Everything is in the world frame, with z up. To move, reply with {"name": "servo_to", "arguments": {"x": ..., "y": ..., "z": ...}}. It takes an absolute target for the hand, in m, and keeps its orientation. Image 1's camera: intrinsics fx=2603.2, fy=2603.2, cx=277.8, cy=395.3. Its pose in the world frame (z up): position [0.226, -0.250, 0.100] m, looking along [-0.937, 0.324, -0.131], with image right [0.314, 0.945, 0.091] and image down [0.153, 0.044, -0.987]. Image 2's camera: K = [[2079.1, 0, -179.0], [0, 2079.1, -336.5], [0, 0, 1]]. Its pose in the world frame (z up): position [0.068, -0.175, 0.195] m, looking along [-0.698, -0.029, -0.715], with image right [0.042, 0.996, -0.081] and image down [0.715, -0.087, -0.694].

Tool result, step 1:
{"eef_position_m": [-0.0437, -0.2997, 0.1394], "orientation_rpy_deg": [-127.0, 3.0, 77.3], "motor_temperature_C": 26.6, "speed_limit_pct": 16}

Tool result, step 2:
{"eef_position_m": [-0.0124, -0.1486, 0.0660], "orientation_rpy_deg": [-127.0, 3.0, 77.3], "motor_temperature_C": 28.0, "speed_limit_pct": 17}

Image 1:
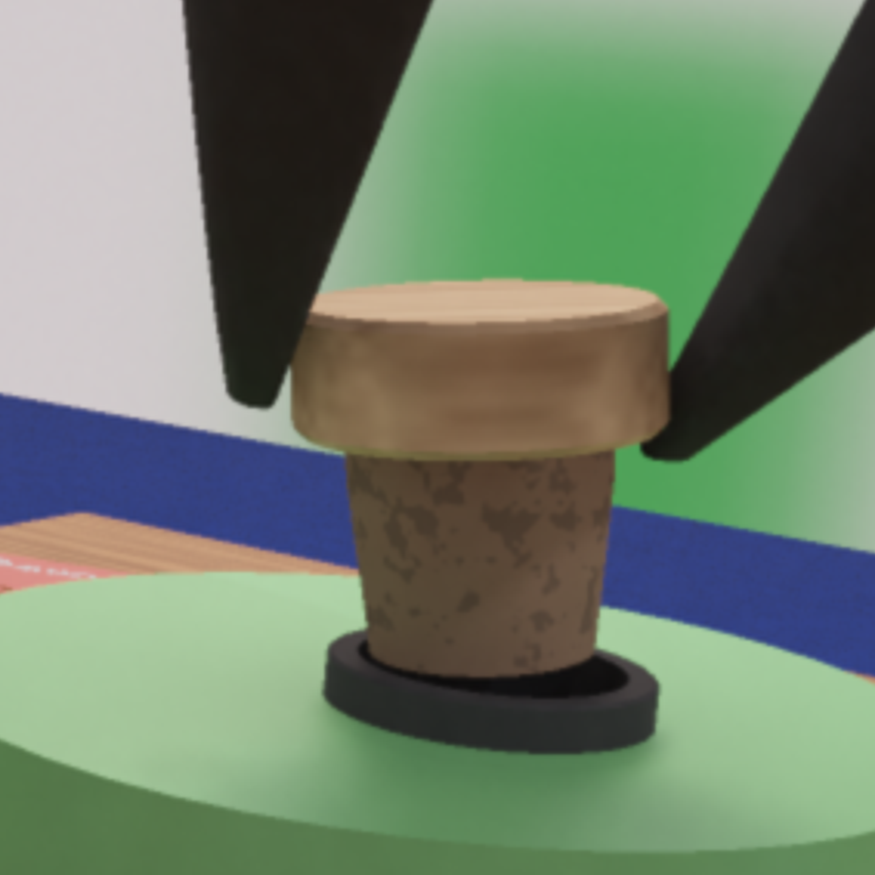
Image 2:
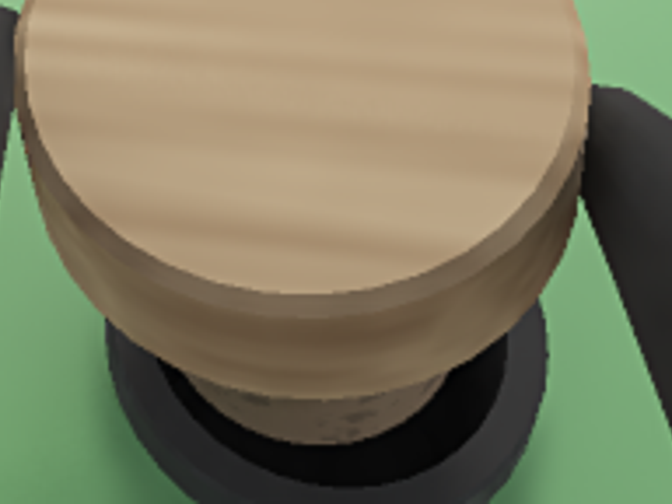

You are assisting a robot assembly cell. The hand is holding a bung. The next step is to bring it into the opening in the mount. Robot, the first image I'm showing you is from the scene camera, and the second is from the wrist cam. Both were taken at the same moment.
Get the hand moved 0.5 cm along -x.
{"name": "servo_to", "arguments": {"x": -0.0174, "y": -0.1486, "z": 0.0660}}

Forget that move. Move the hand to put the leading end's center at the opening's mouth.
{"name": "servo_to", "arguments": {"x": -0.0122, "y": -0.1474, "z": 0.0645}}
